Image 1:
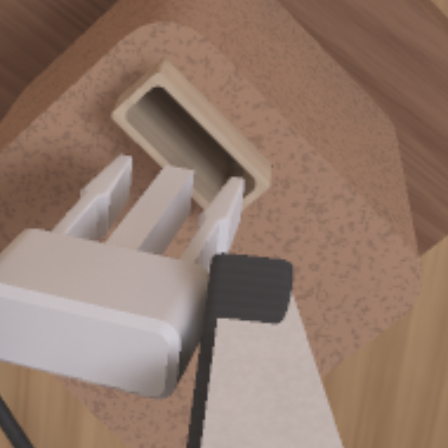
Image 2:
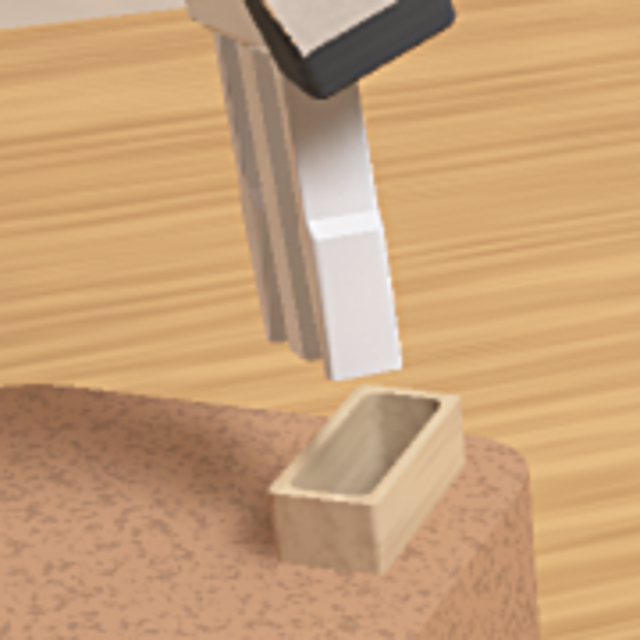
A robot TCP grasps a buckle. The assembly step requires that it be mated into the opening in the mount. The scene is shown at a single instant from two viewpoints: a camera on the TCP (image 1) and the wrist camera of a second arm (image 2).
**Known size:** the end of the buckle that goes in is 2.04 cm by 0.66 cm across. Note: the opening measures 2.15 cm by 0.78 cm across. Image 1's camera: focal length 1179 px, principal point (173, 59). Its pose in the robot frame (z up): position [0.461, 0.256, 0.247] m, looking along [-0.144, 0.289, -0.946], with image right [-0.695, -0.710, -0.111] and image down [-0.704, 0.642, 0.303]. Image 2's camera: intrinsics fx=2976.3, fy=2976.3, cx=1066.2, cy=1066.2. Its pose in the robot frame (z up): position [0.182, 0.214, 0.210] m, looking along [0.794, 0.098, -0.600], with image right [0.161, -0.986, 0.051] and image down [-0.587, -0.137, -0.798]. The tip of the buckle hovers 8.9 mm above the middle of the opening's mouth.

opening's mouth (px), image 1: (190, 150)
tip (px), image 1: (179, 188)
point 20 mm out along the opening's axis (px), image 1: (175, 208)
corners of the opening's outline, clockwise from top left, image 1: (120, 115), (158, 81), (260, 184), (222, 216)
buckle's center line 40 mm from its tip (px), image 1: (76, 329)
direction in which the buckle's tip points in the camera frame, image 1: [0.28, -0.29, 0.92]
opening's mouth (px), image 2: (367, 442)
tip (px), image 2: (333, 353)
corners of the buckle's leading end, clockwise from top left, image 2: (265, 339), (334, 327), (403, 367), (332, 381)
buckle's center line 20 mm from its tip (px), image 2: (295, 126)
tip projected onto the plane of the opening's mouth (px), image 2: (342, 444)
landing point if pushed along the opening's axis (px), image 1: (185, 163)

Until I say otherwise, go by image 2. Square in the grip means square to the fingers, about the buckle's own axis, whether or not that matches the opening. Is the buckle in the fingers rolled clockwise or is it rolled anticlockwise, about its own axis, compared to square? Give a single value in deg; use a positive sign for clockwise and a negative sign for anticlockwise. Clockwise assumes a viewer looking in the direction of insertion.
1

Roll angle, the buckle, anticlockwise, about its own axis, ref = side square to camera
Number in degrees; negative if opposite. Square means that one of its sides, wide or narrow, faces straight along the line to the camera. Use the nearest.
17

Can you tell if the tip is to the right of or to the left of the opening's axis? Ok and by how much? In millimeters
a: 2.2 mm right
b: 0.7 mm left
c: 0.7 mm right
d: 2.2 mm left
d

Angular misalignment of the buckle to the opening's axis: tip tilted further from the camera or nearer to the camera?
nearer

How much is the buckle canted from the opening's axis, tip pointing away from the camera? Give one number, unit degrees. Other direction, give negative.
-9

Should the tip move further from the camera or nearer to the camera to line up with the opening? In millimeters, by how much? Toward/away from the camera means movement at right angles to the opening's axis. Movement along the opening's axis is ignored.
further, 0.1 mm

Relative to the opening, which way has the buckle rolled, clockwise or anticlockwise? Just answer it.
anticlockwise
